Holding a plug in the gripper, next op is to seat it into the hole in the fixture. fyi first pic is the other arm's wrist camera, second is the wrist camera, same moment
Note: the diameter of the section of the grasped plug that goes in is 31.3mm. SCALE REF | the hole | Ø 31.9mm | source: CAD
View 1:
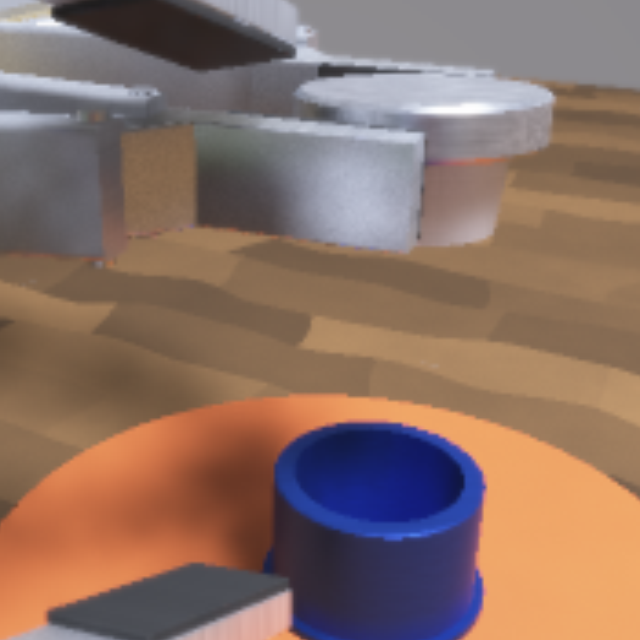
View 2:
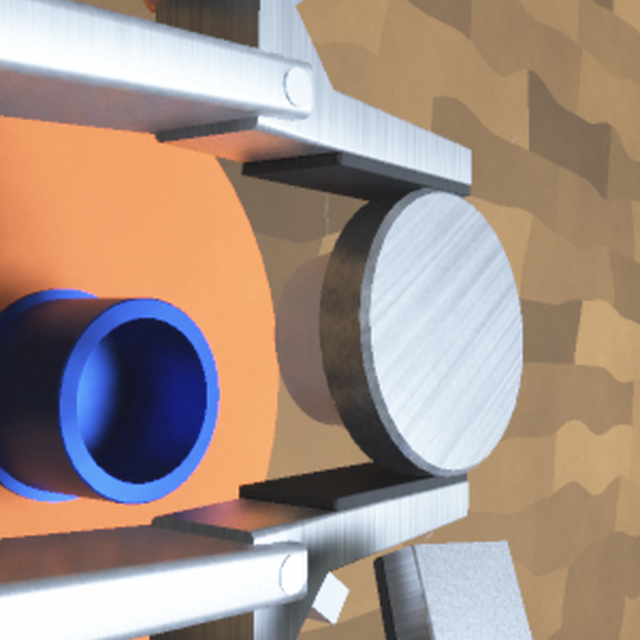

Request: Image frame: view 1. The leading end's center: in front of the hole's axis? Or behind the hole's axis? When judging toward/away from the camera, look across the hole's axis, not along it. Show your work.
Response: View 1: leading end at [414, 224], hole at [378, 472]
View 2: leading end at [333, 340], hole at [146, 400]
Let g be the gap along the axis, d the offset away from view 1's camera, and s the offset to the right in view 1
s ≈ 3.2 mm
In view 1 it looks 44.4 mm out along the axis: 0.84 g + 0.54 d - 0.01 s = 44.4
In view 2 it looks -12.2 mm across the axis (down is positive): -0.94 d - 0.35 s = -12.2
Solving: g = 45.3 mm, d = 11.8 mm
So: Behind
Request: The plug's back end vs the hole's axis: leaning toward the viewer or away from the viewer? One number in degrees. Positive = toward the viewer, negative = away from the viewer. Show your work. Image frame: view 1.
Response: If it were straight, the plug would be seen about 71° from end-on
It's seen about 76° from end-on
Its back end leans 76 - 71 = 5° away from the viewer, so its leading end points toward the viewer
So: -5
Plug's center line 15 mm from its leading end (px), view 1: [419, 141]
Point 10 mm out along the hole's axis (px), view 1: [381, 426]
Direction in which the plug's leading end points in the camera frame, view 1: [0.00, 0.94, 0.35]
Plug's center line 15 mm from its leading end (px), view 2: [406, 334]
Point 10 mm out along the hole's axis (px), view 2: [183, 403]
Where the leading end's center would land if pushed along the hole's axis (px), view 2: [147, 336]
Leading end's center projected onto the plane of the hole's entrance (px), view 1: [397, 441]
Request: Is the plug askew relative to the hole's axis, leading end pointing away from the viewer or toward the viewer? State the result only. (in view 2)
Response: Away
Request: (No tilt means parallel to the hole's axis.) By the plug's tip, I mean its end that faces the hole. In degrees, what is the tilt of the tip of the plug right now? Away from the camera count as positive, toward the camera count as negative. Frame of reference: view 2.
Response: +2°
